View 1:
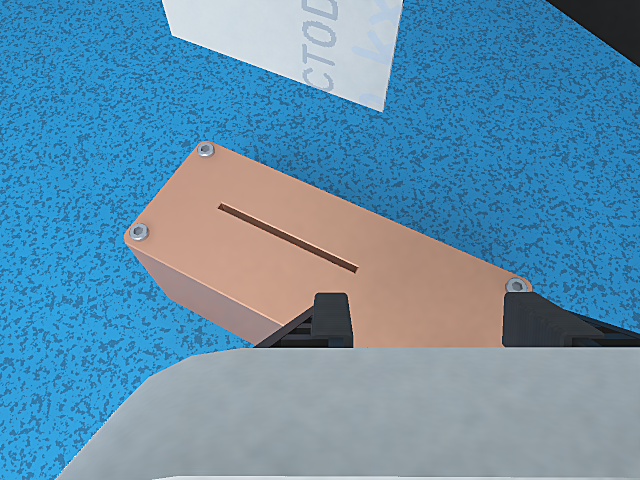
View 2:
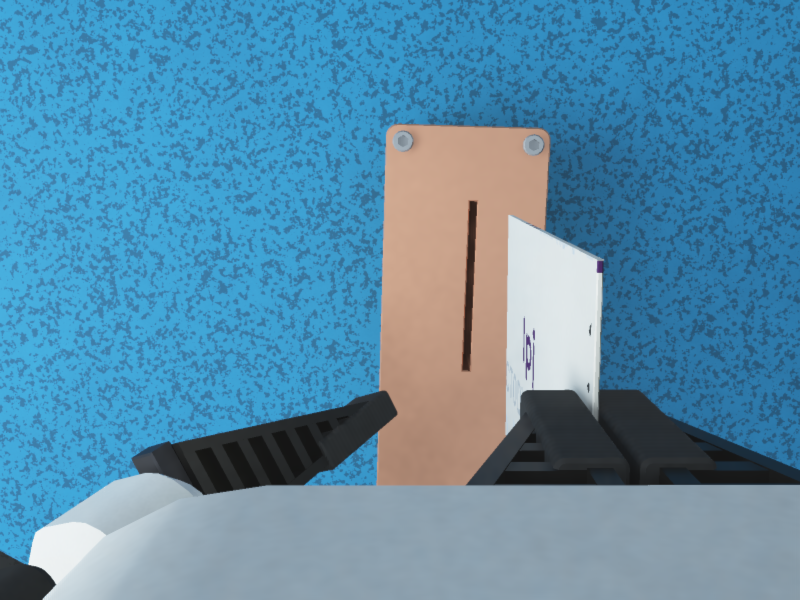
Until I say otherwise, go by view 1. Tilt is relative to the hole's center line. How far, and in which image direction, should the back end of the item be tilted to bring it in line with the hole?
2° to the left

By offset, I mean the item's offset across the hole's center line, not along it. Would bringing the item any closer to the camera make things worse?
No

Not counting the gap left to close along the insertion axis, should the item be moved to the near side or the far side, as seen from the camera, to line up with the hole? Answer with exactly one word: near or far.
near

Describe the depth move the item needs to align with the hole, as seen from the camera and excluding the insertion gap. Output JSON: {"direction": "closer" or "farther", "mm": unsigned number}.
{"direction": "closer", "mm": 3.8}

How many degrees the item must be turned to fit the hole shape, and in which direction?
2° clockwise

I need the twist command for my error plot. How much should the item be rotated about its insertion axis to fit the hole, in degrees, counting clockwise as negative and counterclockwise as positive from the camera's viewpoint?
-2°

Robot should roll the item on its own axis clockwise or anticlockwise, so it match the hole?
clockwise

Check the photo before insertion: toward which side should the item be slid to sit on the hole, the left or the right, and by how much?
The left, 3.2 mm

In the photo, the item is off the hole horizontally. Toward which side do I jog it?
The left side
